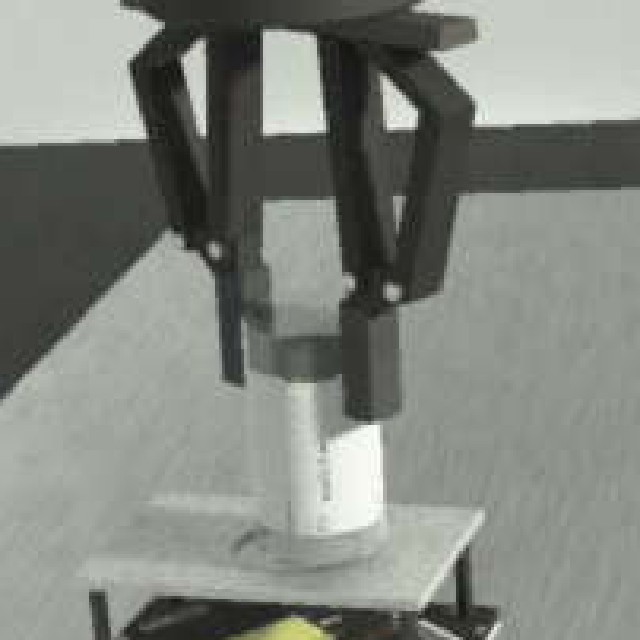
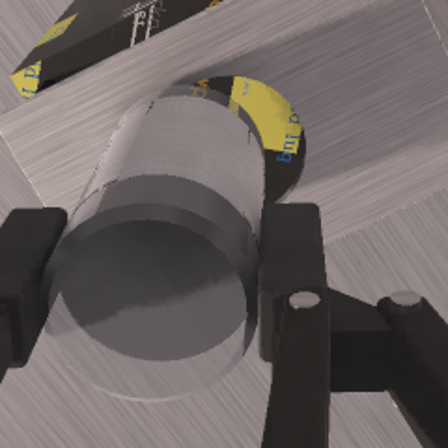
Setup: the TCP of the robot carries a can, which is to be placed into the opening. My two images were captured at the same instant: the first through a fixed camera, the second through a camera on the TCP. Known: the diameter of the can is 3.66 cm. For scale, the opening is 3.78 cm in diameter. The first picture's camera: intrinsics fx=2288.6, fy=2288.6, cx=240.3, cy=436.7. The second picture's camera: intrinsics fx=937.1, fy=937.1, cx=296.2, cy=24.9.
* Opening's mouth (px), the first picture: (297,544)
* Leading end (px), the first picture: (320,543)
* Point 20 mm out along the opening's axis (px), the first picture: (292,479)
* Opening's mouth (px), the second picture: (228,150)
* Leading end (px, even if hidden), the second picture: (188,155)
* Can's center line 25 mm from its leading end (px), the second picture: (177,198)
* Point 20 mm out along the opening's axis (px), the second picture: (227,183)
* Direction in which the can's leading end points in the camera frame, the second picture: [-0.02, -0.22, 0.97]
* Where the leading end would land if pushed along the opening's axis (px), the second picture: (188,152)
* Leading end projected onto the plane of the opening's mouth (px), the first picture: (321,551)

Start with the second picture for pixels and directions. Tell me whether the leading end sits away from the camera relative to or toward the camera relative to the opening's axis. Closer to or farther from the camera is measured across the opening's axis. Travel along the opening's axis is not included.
Away

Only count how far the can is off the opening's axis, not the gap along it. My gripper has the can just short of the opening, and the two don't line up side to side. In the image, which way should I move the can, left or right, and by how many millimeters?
Right, 9.5 mm

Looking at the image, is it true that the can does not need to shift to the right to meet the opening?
No

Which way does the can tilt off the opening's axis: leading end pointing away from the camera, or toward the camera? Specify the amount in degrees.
0°

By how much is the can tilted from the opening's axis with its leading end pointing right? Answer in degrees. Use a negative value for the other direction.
2

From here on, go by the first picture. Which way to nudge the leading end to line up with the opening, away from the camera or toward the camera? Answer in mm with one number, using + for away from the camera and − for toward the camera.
6.9

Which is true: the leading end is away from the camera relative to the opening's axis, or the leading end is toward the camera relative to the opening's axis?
Toward
